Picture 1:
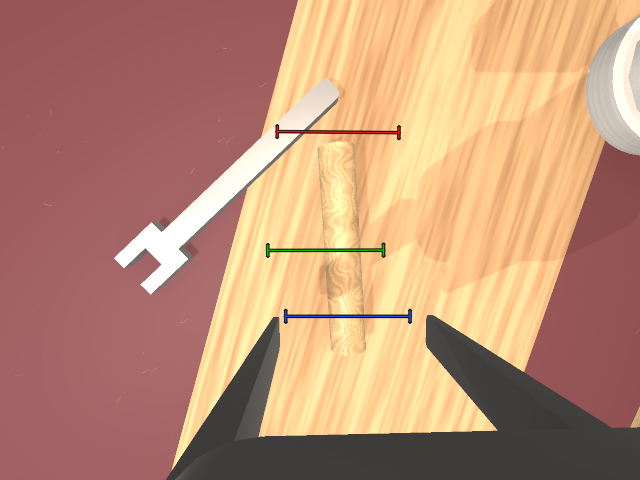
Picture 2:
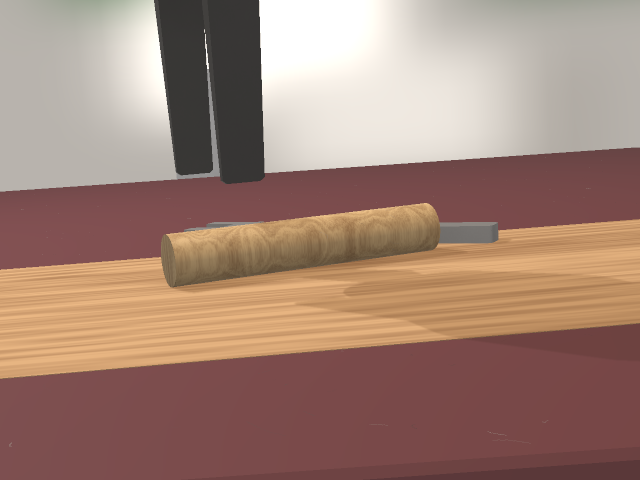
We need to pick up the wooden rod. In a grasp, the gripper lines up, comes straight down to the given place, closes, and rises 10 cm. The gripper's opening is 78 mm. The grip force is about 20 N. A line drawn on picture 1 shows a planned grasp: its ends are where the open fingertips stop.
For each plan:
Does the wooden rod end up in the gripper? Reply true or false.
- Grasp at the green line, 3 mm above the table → true
